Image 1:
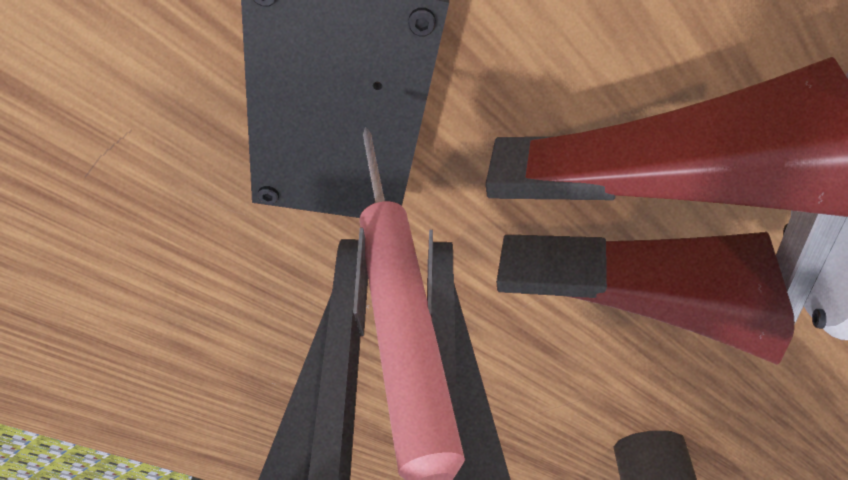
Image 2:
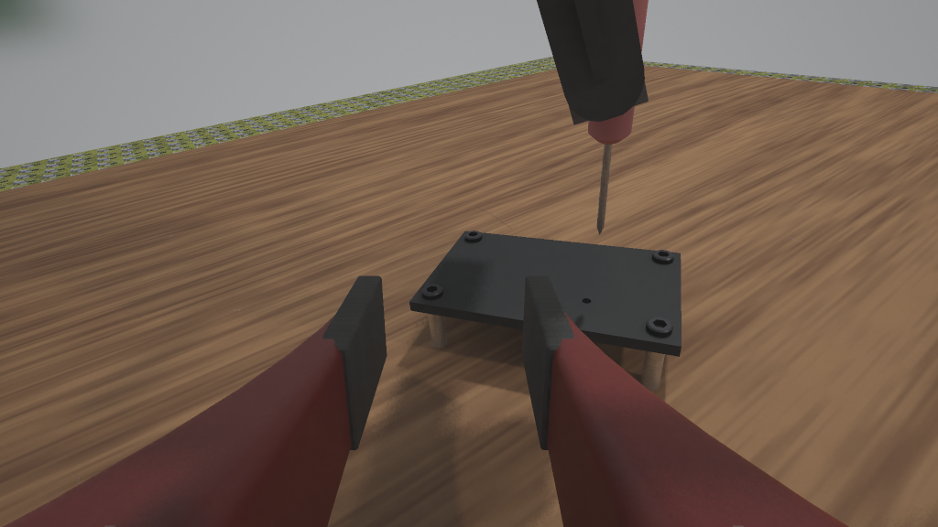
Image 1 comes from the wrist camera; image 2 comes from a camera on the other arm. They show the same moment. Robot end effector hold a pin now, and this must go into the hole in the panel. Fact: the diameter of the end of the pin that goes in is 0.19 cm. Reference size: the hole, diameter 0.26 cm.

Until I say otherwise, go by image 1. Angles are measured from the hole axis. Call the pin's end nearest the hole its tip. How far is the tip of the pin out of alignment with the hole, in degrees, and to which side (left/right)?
11 degrees, left
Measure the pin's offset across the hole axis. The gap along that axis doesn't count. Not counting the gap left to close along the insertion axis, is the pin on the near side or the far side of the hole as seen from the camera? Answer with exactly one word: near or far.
near
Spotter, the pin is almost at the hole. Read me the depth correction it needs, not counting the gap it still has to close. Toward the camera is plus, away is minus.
-2.2 mm
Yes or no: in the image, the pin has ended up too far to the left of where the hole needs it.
Yes
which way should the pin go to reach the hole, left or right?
right
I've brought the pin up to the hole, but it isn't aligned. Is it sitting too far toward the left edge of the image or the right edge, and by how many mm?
The left edge, 1.6 mm
